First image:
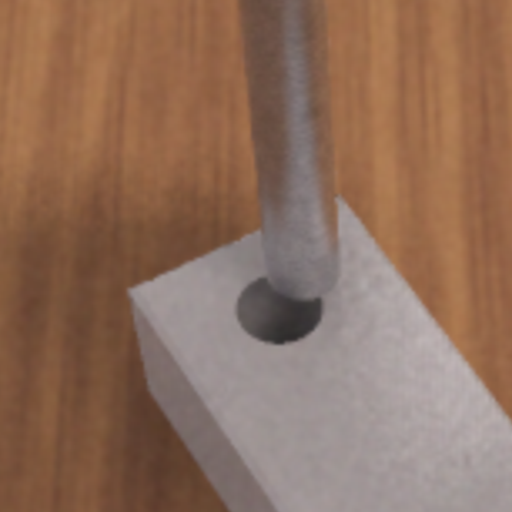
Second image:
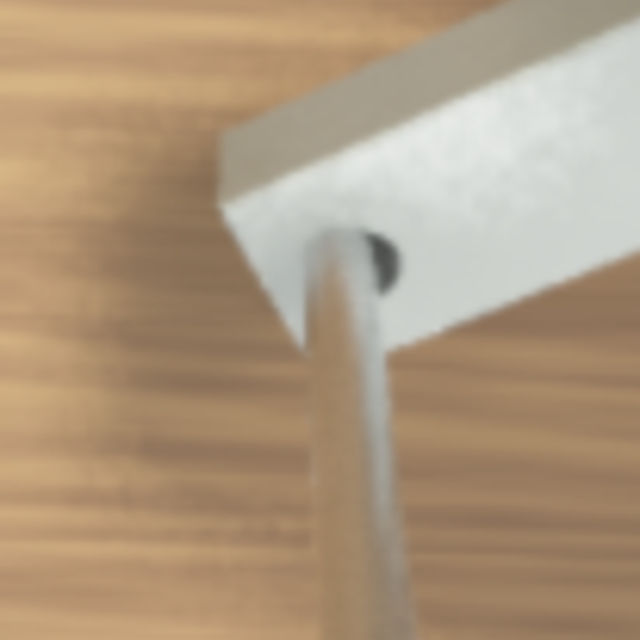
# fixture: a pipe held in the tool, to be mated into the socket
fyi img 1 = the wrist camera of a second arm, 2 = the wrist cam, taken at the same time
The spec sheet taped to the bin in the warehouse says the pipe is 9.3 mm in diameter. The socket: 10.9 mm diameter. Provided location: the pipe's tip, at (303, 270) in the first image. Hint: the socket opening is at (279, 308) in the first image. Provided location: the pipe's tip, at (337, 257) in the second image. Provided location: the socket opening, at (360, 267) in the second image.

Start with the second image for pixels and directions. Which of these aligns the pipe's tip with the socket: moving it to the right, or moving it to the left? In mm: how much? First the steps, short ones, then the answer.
Leading end at (337, 257), socket at (360, 267)
Gap along the axis ≈ 3.0 mm
Pushed straight in, it lands at (336, 246)
Its miss has a component of 22.4 px to the left
Scale that way ≈ 7.62 px/mm
Offset = 22.4 / 7.62 = 2.9 mm
Answer: Right, 2.9 mm
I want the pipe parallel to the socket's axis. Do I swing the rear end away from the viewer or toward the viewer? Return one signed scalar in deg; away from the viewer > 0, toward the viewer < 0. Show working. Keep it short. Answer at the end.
If it were straight, the pipe would be seen about 31° from end-on
It's seen about 31° from end-on
Its rear end leans 31 - 31 = 0°
Answer: 0
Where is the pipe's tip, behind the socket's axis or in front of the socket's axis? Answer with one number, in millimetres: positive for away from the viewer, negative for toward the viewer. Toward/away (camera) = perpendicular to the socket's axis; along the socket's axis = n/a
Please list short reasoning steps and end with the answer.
The second image: leading end at (337, 257), socket at (360, 267)
The first image: leading end at (303, 270), socket at (279, 308)
Let g be the gap along the axis, d the offset away from the second image's camera, and s the offset to the right in the second image
s ≈ -2.9 mm
In the second image it looks -1.6 mm out along the axis: 0.52 g + 0.86 d + 0.01 s = -1.6
In the first image it looks 4.4 mm out along the axis: 0.62 g - 0.07 d - 0.79 s = 4.4
Solving: g = 3.0 mm, d = -3.6 mm
Answer: -3.6
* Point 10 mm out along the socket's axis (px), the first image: (274, 256)
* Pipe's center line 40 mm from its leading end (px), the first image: (283, 24)
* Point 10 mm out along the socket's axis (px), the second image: (364, 307)
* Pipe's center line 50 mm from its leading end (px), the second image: (356, 499)
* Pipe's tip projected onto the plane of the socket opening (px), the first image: (304, 285)
